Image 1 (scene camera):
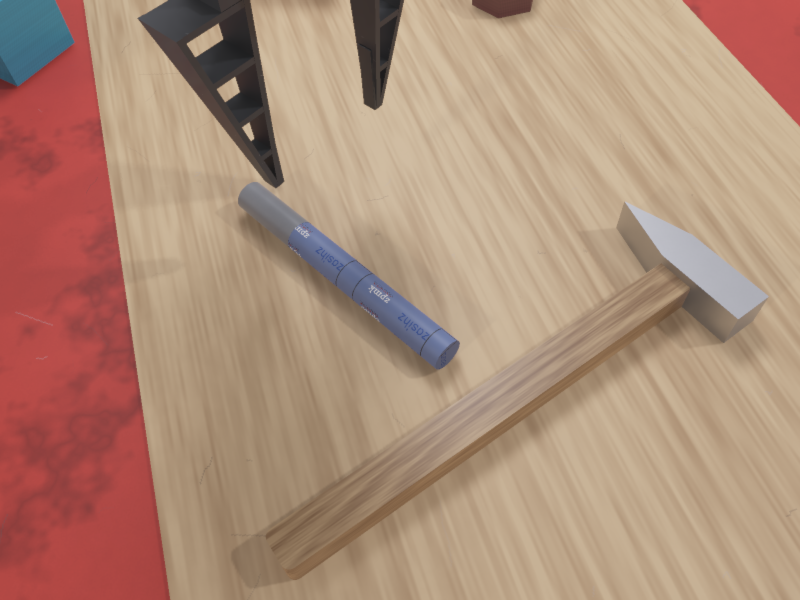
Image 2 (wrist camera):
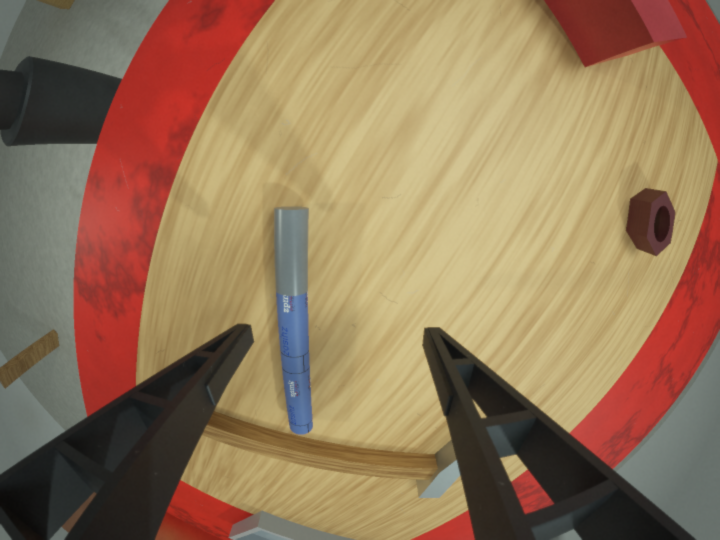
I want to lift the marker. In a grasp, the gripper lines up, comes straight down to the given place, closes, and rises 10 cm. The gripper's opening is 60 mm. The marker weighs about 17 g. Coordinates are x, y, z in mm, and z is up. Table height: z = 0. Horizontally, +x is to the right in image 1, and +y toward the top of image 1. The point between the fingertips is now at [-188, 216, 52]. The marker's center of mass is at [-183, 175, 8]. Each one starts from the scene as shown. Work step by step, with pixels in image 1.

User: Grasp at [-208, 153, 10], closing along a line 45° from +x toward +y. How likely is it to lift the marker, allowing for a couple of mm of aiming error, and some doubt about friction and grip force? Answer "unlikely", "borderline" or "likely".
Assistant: Open fingertips: [235, 346] and [333, 268]
Their height above the table: 10 mm
Way in: a finger hits the marker at [331, 252].
Answer: unlikely

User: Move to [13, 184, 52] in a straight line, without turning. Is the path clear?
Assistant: Path of the gripper's tip: [325, 141] to [781, 181]
Height above the table: 52 mm to 52 mm
Nothing is in the way.
Answer: Yes

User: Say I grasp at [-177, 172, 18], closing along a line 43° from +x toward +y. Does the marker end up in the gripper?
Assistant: Open fingertips: [301, 296] and [398, 225]
Their height above the table: 18 mm
Way in: clear.
Between the pads: nothing. They close 2 mm short of it.
Answer: No.
